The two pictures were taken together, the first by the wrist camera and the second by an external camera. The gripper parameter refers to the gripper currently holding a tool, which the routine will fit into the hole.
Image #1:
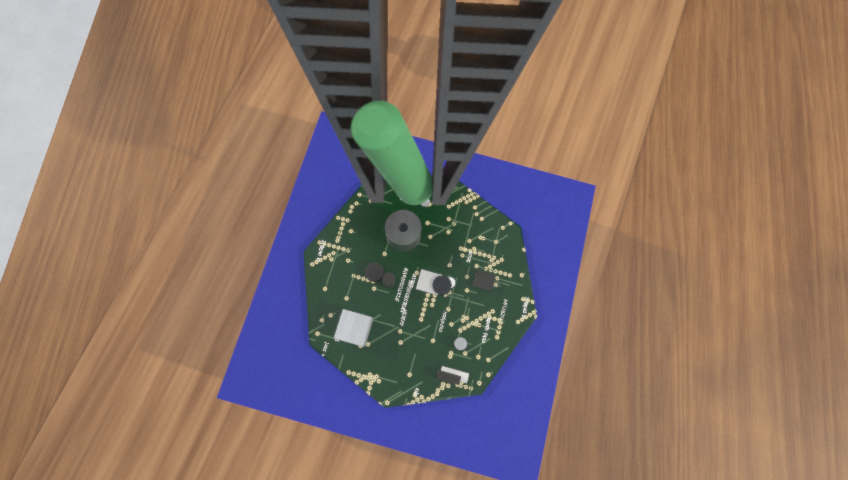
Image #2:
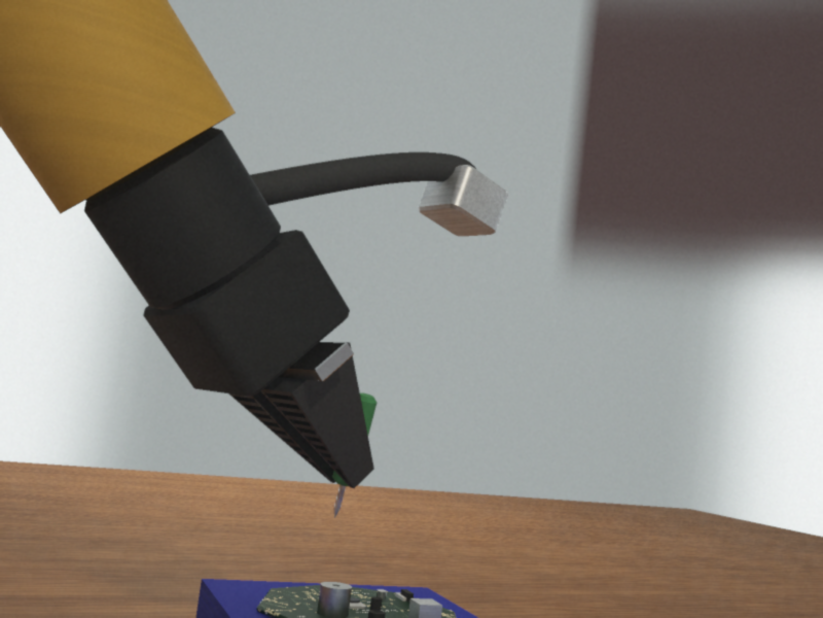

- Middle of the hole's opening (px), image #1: [403, 227]
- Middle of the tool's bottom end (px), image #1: [427, 205]
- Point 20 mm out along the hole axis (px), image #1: [402, 212]
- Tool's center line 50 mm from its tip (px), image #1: [383, 135]
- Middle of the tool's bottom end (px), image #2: [334, 517]
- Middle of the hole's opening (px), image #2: [336, 585]
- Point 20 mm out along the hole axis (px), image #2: [342, 538]
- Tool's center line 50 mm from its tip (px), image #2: [362, 409]
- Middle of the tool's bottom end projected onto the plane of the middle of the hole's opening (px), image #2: [326, 581]
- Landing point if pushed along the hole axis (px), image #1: [424, 227]

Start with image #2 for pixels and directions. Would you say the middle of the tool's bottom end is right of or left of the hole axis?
Left

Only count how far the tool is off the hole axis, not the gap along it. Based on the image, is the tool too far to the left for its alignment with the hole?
Yes

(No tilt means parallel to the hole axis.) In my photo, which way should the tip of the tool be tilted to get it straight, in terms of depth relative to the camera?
Toward the camera

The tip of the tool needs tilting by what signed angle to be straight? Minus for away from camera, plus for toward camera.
+11.3°

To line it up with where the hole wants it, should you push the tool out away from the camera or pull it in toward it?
Pull in

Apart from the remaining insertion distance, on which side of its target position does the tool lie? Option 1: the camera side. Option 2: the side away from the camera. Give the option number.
2
